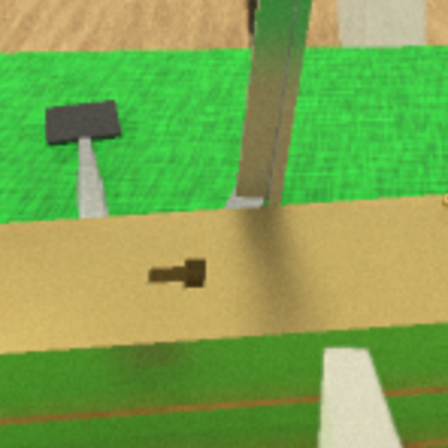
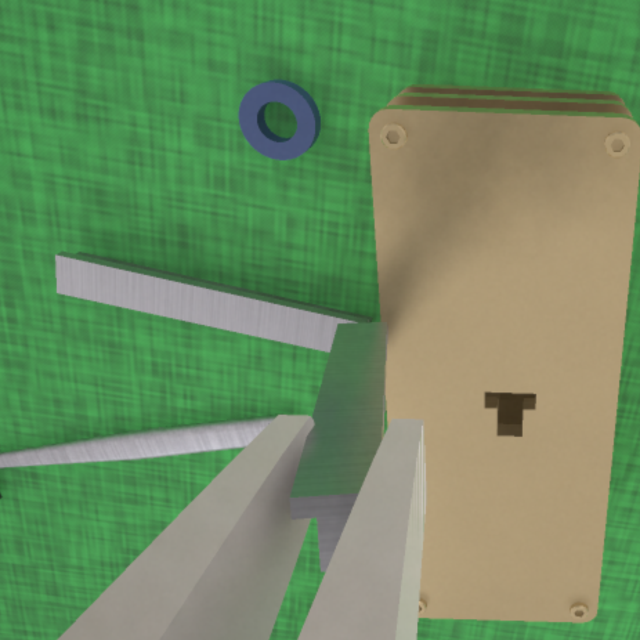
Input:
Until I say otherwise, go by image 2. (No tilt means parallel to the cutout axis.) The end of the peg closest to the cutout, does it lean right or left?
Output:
It leans left.
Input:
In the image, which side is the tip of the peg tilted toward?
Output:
Left
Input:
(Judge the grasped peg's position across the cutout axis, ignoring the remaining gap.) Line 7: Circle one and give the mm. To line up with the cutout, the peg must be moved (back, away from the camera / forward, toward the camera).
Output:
Back, away from the camera, 11 mm
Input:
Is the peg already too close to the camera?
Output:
Yes
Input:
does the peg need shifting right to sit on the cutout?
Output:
yes
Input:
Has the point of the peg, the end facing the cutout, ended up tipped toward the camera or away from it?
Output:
Away from it
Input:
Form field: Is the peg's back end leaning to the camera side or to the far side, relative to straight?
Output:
The back end leans 12° to the camera side.
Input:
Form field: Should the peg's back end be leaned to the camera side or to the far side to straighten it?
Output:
The back end should be leaned 12° to the far side.
